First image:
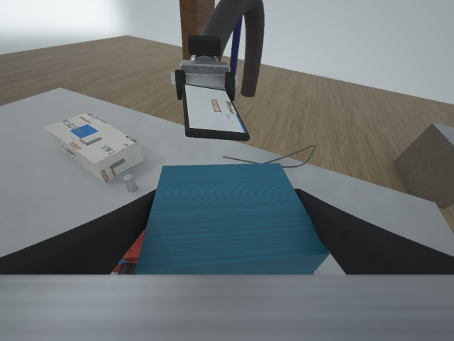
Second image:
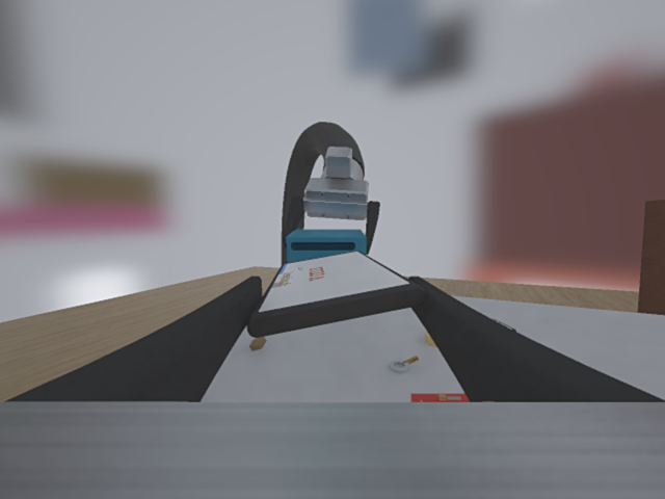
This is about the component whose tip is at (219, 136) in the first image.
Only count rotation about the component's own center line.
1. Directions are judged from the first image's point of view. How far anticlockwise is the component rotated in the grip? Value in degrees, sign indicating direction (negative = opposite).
-9
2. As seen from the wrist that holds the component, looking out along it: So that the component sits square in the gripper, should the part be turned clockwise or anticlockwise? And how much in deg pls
9° clockwise
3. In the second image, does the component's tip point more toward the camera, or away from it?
Away
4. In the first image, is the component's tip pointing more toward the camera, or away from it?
Toward
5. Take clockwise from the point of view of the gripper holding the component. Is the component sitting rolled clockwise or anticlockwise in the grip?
Anticlockwise
